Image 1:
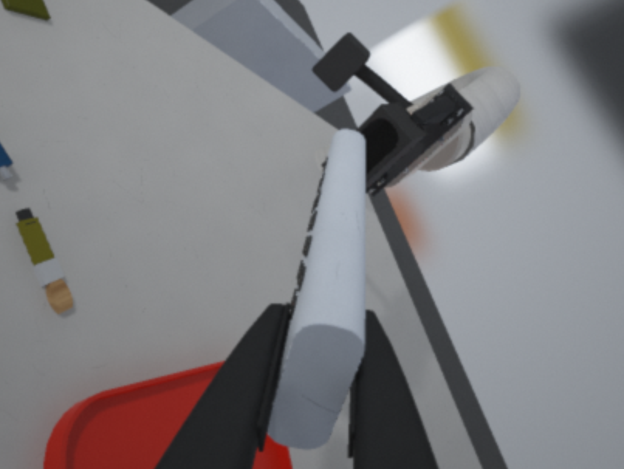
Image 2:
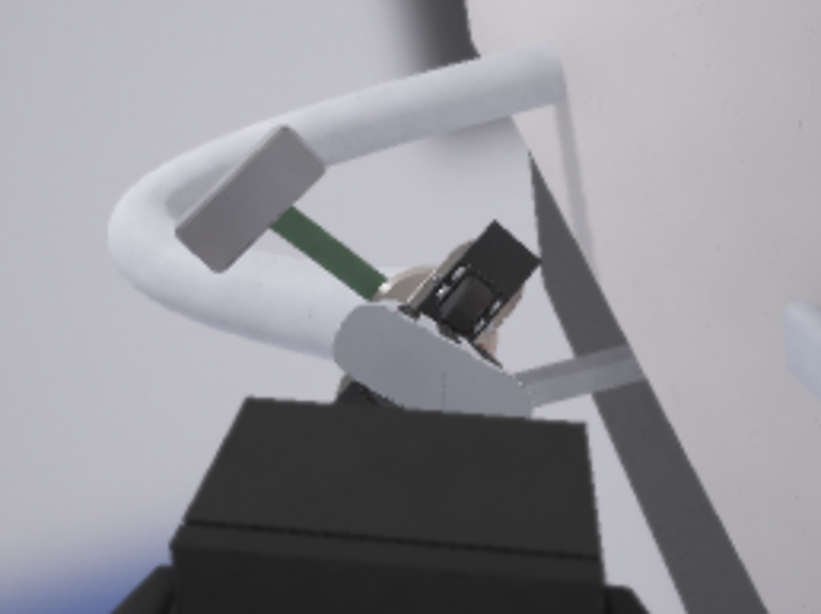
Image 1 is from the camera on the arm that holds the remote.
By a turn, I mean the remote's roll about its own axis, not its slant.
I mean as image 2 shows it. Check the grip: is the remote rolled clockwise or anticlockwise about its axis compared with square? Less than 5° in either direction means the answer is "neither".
anticlockwise
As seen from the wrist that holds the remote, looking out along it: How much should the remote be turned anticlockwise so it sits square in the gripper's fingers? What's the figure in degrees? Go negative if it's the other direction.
12
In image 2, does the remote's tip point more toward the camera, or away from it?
toward
